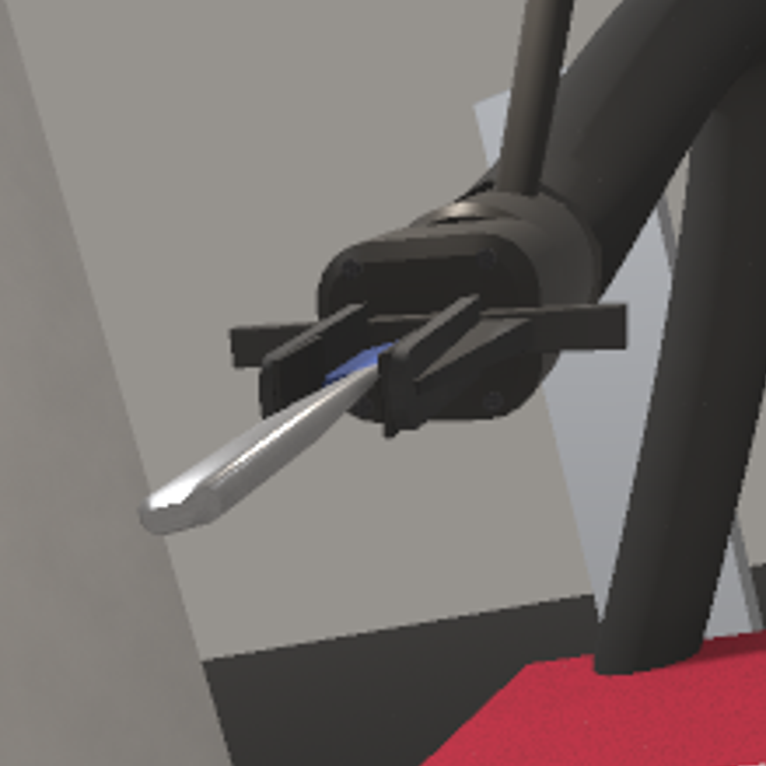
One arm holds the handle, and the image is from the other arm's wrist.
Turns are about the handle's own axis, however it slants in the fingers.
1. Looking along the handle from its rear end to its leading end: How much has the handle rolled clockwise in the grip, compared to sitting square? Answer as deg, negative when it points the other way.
+13
